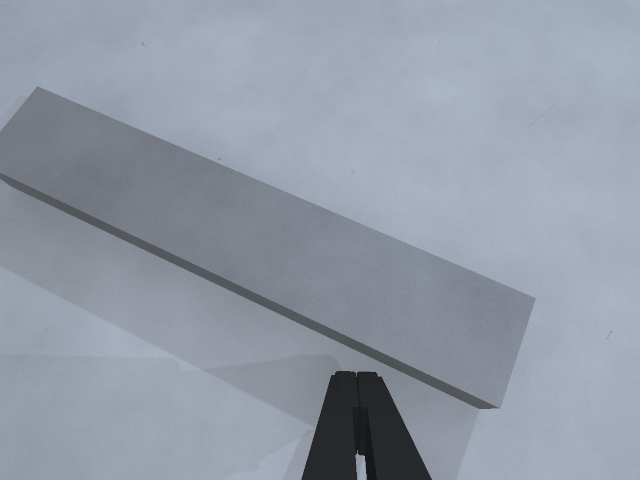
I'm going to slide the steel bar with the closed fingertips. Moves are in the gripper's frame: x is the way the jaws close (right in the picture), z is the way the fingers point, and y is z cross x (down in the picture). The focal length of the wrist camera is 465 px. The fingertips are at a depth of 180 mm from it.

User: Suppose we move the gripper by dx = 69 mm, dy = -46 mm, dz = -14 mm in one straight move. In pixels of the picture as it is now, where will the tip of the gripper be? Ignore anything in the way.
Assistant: (572, 298)

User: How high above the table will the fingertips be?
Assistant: 50 mm

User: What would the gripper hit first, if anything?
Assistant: The steel bar
